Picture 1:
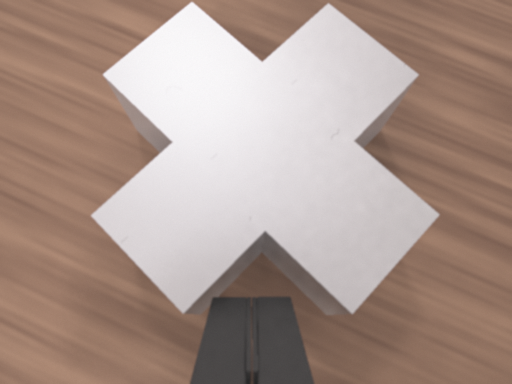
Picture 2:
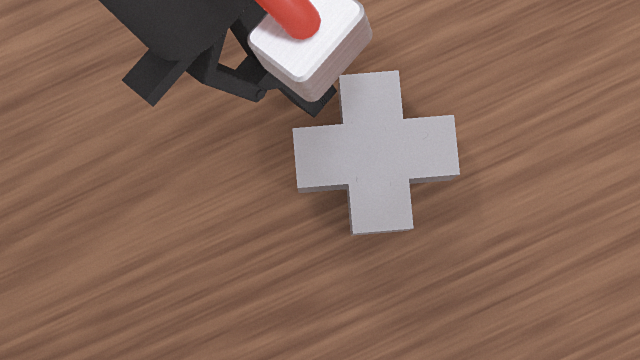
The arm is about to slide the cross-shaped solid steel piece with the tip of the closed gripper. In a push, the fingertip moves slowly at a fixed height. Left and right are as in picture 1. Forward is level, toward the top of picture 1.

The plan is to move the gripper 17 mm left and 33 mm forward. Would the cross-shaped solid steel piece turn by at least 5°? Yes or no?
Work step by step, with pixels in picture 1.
The push goes from (251, 329) to (186, 193).
In picture 1, it goes mostly up.
The center of mass is at (262, 165).
The push's line passes left of the center of mass.
Pushing up, left of the center of mass, turns it clockwise.
Answer: Yes
